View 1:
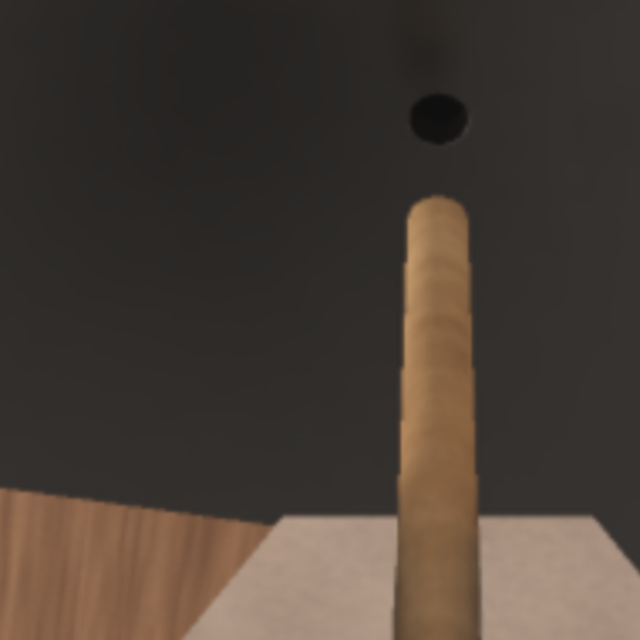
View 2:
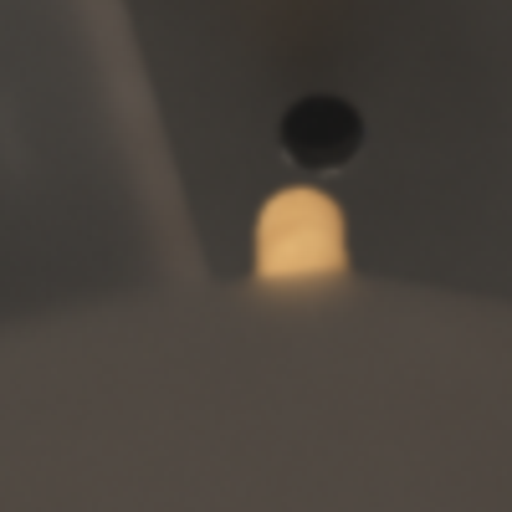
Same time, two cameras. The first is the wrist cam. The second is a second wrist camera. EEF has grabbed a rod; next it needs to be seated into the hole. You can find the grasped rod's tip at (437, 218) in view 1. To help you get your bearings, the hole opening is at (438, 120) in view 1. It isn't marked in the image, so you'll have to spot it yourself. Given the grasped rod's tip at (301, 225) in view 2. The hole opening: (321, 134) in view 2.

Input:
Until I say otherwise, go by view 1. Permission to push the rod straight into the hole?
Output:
Not yet. Move the rod 0.0014 m to the near side. Then guide it straight in.
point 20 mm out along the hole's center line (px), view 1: (438, 276)
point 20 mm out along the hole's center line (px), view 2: (330, 292)
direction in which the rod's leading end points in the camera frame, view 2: [0.00, -0.21, 0.98]
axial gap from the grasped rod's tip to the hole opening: 0.0115 m
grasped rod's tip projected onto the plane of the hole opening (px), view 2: (298, 140)
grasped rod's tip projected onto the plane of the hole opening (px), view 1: (437, 135)
